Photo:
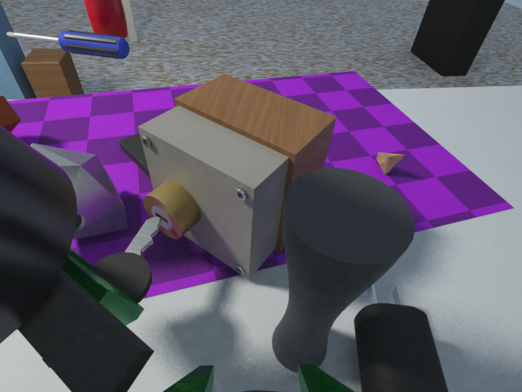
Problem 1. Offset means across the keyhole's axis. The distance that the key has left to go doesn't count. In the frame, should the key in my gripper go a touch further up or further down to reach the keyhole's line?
down

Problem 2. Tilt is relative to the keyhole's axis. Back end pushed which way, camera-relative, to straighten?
Away from the camera.

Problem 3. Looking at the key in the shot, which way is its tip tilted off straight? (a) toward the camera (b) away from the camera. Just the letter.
b

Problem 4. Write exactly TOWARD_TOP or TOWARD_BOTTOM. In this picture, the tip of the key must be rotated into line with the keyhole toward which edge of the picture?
TOWARD_BOTTOM

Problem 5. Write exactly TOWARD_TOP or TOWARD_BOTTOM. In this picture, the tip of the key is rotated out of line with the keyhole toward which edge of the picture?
TOWARD_TOP
